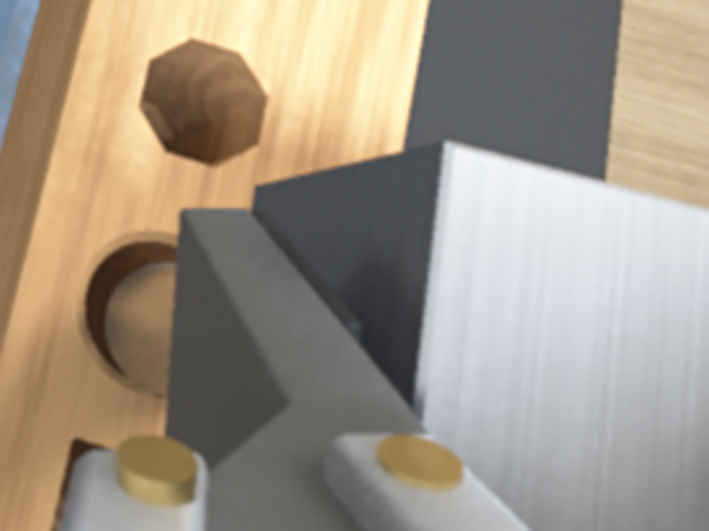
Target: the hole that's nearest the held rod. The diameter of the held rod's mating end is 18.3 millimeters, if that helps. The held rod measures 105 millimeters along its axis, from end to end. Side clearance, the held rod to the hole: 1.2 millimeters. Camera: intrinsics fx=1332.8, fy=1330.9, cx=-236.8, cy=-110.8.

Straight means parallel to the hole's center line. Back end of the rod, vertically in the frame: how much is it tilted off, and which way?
2°, down

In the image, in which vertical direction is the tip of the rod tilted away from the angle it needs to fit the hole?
Up

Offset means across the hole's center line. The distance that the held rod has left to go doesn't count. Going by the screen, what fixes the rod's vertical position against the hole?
Bring it higher

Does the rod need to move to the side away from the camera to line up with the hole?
No

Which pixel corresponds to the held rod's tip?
(168, 329)

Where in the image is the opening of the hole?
(156, 312)

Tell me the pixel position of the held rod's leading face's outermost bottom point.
(177, 396)

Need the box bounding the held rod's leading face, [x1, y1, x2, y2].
[105, 264, 231, 395]

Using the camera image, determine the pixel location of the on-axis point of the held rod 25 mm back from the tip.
(225, 333)

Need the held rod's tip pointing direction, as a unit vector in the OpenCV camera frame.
[0.00, 0.29, 0.96]

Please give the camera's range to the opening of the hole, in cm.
21.3 cm

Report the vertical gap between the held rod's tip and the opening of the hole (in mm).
2.1

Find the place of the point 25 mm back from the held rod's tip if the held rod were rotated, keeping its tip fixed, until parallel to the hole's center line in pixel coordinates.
(222, 327)

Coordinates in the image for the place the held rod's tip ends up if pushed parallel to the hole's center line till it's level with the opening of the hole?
(164, 329)
